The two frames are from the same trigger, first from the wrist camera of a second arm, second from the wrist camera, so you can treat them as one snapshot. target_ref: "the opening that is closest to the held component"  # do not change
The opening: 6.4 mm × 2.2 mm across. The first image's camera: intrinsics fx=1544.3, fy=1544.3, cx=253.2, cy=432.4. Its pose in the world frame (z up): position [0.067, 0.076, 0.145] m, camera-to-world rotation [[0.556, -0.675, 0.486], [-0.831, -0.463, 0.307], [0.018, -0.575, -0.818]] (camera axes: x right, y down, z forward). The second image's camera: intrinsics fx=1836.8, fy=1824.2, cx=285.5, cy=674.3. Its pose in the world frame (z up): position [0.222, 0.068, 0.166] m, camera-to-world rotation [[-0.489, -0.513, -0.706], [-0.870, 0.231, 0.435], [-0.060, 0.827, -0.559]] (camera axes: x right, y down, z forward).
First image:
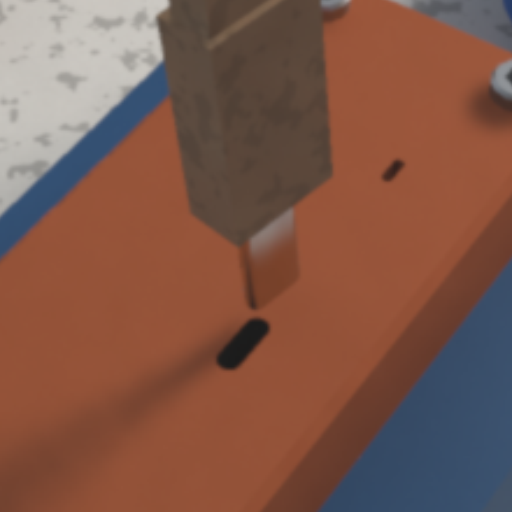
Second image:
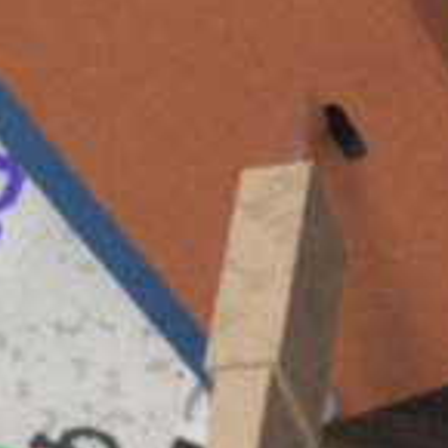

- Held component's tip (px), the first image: (273, 289)
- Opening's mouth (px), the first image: (243, 343)
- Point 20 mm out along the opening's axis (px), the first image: (246, 175)
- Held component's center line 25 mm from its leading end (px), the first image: (245, 57)
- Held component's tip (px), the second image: (313, 111)
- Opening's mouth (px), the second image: (343, 132)
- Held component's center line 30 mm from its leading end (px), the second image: (263, 403)
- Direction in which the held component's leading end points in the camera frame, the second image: [0.13, -0.87, 0.48]
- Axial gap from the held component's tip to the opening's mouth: 2.4 mm
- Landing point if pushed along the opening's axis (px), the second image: (315, 91)
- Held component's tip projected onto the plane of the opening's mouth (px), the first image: (272, 308)
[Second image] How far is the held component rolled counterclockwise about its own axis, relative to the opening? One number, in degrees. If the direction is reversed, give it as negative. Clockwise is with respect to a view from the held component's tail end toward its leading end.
-12.6
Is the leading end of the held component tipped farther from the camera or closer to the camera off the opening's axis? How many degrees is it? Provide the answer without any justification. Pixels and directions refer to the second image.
Closer, 5.0 degrees
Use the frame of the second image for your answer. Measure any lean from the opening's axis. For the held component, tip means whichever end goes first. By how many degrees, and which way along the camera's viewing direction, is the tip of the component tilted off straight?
5.0° toward the camera
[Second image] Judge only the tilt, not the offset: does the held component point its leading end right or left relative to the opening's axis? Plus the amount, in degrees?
Right, 3.9 degrees
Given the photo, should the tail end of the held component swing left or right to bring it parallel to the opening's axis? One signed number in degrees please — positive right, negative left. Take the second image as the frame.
3.9
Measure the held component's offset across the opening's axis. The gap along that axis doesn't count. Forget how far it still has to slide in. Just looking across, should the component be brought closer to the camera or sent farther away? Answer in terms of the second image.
farther away
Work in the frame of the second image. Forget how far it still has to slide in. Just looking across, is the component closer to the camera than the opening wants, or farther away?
closer
